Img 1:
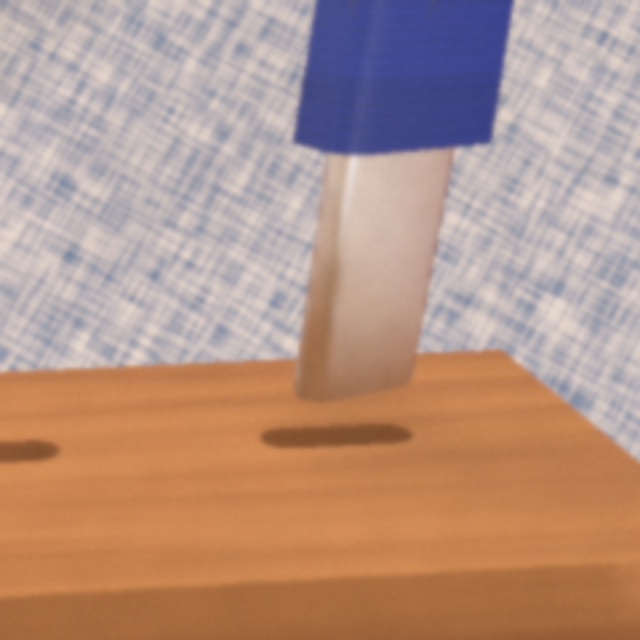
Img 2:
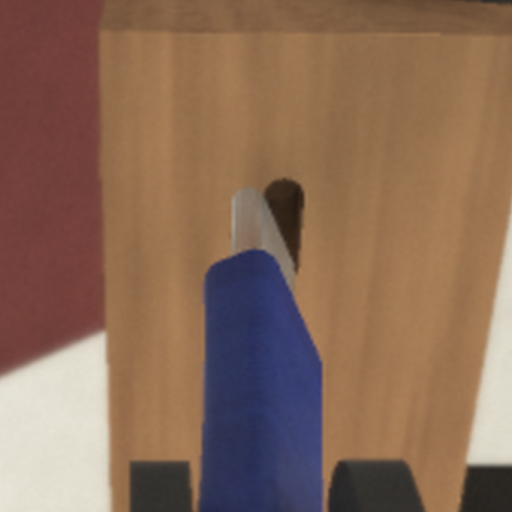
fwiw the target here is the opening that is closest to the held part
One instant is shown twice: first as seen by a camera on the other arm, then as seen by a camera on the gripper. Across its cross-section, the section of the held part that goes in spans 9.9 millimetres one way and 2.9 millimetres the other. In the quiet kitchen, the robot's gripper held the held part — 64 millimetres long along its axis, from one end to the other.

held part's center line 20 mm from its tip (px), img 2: (263, 347)
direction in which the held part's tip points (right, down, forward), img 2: [0.09, -0.63, 0.77]

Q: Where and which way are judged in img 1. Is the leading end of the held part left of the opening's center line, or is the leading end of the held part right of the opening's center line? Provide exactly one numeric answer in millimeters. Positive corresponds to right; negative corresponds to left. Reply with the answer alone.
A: 0.8

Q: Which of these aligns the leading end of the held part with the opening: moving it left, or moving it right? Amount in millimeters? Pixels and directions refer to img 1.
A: left, 0.8 mm
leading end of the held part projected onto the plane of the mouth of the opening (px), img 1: (348, 426)
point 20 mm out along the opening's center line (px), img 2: (281, 352)
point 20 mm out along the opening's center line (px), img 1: (369, 132)
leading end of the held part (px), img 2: (263, 233)

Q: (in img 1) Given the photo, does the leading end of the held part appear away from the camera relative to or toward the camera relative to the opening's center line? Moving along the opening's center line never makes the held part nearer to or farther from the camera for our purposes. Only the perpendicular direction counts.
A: away

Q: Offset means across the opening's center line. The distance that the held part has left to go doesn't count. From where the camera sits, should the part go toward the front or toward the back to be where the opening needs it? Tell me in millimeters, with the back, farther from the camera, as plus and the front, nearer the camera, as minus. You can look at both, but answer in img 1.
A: -2.0 mm

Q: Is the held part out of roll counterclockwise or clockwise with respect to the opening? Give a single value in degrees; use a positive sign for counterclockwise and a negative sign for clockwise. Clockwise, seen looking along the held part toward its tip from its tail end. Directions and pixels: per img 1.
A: 25

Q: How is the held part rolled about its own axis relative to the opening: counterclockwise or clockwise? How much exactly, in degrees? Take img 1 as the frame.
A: counterclockwise, 25 deg
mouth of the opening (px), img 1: (336, 435)
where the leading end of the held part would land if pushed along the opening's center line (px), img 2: (263, 218)
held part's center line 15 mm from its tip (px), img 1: (389, 163)
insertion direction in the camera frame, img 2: [0.09, -0.66, 0.74]
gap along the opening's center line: 2.8 mm
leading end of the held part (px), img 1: (352, 387)
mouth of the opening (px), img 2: (281, 232)

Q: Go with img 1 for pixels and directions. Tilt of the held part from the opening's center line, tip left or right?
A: left

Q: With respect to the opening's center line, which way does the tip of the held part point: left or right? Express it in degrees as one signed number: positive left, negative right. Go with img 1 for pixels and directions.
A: 3

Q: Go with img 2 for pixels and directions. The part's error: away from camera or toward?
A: Toward the camera.

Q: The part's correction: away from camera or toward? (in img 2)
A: Away from the camera.
